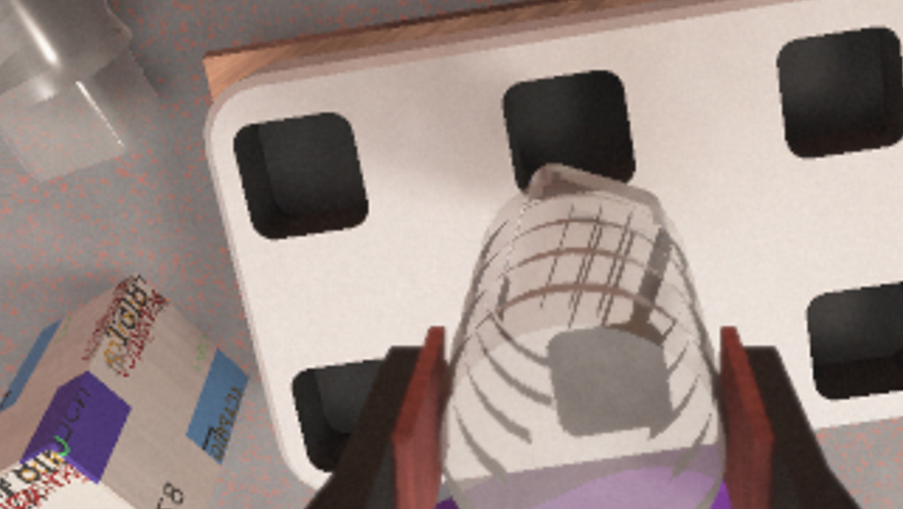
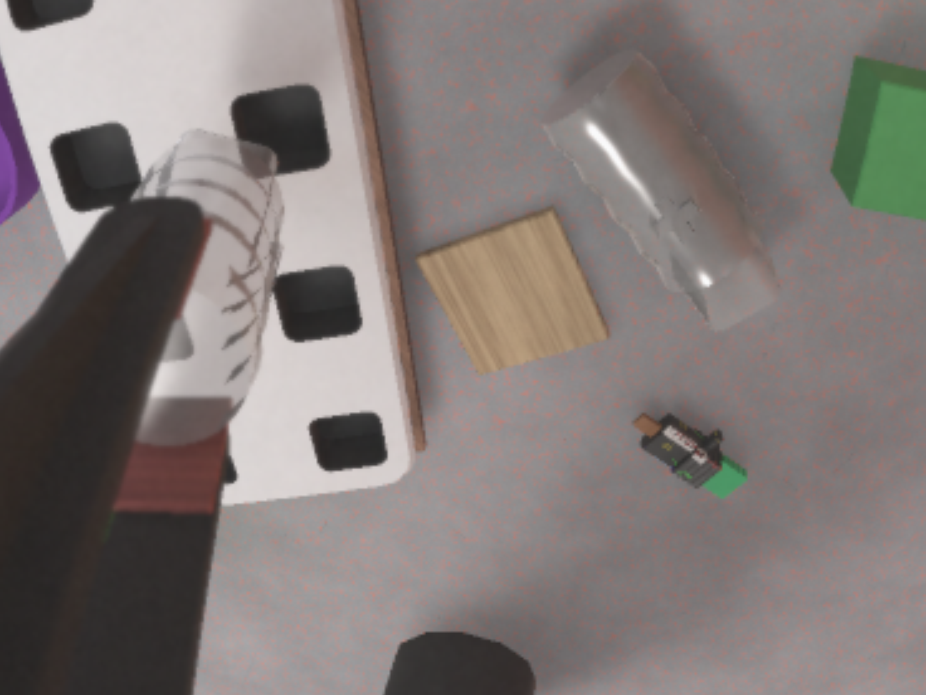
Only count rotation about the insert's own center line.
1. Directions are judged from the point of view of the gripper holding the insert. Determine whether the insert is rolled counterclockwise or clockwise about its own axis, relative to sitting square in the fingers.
clockwise
